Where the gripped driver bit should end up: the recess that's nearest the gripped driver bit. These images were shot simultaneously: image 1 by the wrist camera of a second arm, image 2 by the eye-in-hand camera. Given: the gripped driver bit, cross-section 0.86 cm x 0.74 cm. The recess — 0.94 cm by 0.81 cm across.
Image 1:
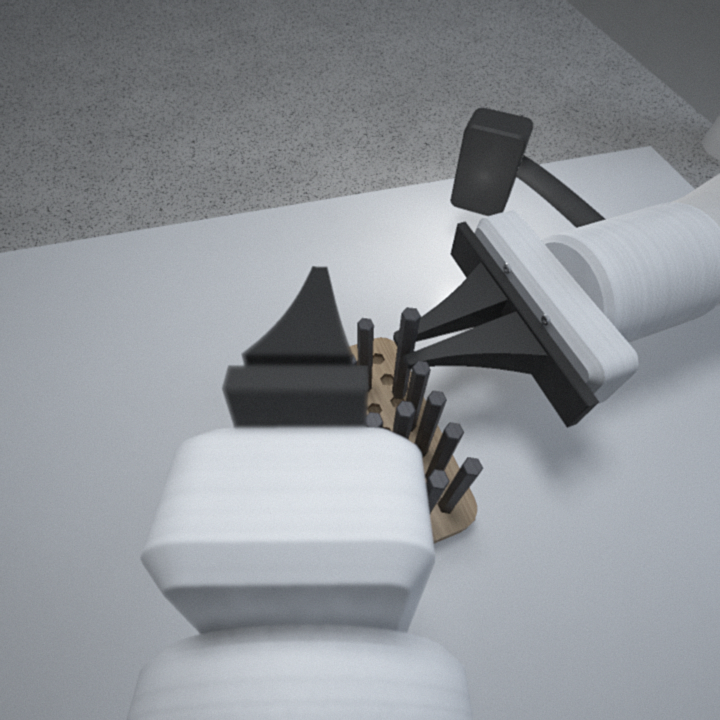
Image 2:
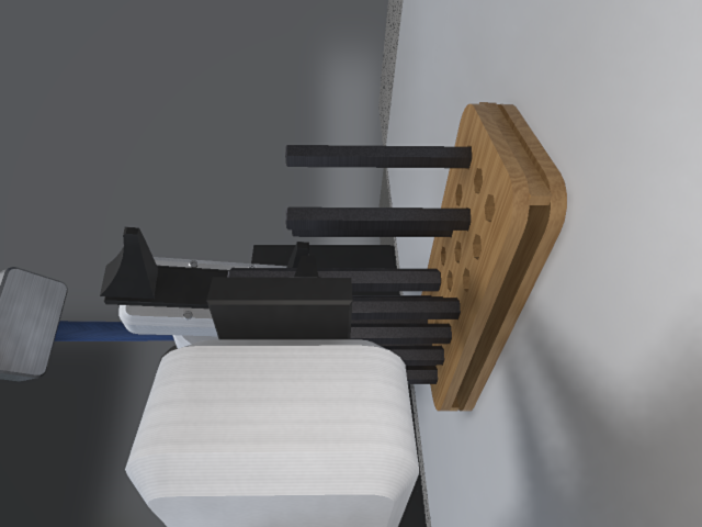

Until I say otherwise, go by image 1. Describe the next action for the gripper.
It's lined up and straight, so push it straight in.
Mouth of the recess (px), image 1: [397, 401]
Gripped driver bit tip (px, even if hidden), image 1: [398, 393]
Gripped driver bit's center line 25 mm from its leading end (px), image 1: [402, 371]
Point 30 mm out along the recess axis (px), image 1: [401, 376]
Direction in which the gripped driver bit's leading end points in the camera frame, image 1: [0.01, 0.53, 0.85]
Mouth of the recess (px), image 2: [466, 279]
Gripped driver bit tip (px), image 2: [439, 279]
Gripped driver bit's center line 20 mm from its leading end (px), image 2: [383, 279]
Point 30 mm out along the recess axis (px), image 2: [383, 279]
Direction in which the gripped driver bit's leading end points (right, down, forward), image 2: [1.00, 0.00, 0.03]
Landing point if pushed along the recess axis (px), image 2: [466, 279]
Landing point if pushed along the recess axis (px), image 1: [397, 401]
